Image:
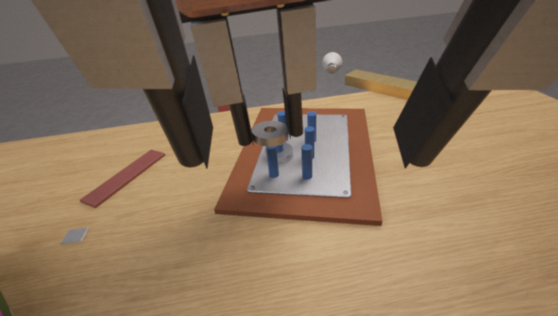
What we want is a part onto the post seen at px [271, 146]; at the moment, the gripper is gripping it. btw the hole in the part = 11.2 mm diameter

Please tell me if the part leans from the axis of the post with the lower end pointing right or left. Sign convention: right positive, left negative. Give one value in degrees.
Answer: -3
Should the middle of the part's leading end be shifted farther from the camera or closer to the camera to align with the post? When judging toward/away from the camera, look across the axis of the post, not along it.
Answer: Farther
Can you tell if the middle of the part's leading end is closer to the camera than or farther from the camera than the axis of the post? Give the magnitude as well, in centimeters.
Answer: 1.34 cm closer
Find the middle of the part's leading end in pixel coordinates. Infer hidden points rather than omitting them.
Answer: (270, 137)
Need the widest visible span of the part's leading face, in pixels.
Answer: 36
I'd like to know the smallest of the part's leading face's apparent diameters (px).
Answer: 18
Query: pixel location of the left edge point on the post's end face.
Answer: (265, 146)
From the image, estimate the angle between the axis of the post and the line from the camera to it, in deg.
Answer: 57
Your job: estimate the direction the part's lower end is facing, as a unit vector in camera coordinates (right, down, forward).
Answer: [0.02, 0.82, 0.57]
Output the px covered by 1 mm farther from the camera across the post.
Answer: 0.6
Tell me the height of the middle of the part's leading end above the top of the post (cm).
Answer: 1.82
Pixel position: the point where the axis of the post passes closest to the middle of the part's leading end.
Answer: (269, 129)
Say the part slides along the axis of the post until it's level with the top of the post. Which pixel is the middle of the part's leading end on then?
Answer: (272, 153)
